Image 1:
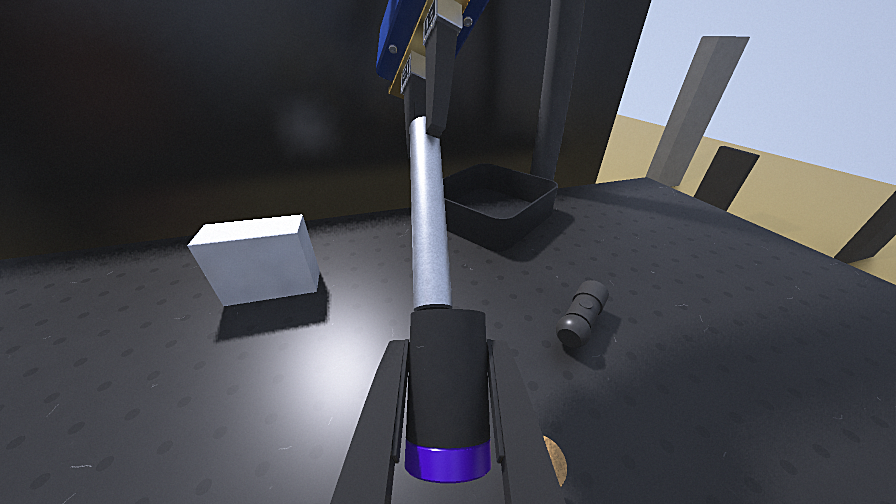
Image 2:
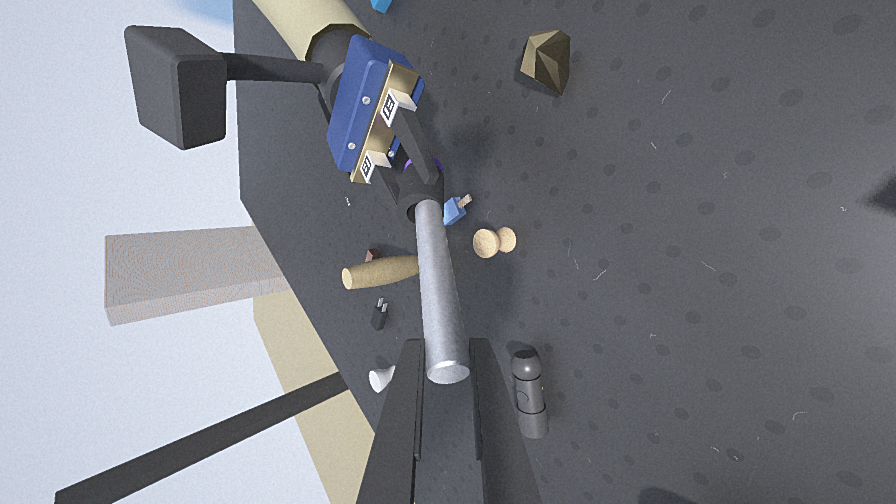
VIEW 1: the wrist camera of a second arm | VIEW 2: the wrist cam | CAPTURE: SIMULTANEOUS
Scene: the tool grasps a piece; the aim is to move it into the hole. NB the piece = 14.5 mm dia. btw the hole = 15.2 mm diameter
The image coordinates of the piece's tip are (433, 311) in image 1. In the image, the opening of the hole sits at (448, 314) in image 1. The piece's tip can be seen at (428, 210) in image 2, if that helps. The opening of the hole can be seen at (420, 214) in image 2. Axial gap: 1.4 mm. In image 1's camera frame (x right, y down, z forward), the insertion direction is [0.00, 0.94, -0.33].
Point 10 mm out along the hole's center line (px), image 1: (448, 287)
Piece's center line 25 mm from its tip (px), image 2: (431, 239)
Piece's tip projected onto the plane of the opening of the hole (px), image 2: (428, 208)
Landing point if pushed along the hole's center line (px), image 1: (433, 315)
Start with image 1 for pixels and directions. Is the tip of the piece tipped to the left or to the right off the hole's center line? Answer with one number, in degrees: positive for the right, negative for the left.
4
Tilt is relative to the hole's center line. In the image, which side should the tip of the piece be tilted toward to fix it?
Left
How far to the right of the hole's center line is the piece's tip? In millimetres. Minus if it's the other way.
-5.4
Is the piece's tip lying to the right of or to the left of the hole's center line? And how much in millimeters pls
Left, 5.4 mm
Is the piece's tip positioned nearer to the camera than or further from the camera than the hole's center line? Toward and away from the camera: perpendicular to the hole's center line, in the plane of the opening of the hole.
Further
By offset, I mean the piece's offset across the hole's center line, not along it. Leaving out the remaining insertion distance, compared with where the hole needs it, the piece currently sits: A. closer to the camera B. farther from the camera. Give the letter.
B
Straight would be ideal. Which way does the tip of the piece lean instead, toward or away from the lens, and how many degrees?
Toward the lens, 5°
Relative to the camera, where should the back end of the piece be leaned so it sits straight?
Toward the camera
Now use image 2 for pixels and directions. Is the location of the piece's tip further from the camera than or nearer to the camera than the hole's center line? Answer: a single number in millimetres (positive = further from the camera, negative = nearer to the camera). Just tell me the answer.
-4.2
